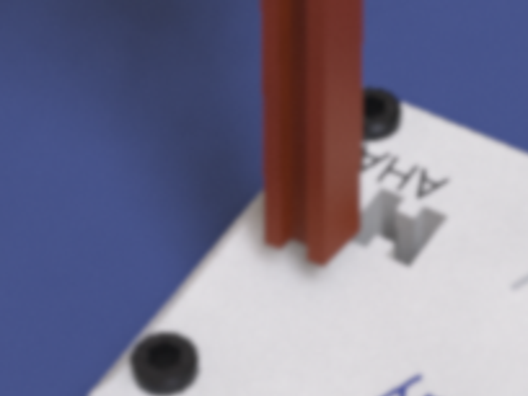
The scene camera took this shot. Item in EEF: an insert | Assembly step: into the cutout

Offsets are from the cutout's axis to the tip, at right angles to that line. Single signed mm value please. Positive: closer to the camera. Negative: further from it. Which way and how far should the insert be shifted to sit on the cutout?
-3.9
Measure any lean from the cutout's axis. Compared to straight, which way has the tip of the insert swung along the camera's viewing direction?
Toward the camera
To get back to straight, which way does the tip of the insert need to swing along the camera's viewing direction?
Away from the camera
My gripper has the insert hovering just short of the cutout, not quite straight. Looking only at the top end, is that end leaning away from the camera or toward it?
Away from the camera.
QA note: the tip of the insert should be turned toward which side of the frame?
Right
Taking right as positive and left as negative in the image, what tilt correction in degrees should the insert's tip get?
2°
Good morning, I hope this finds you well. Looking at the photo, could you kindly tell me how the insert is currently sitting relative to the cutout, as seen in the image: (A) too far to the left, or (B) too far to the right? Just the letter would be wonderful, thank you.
A
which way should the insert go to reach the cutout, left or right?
right
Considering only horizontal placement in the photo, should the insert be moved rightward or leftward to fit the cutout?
It should be moved rightward.
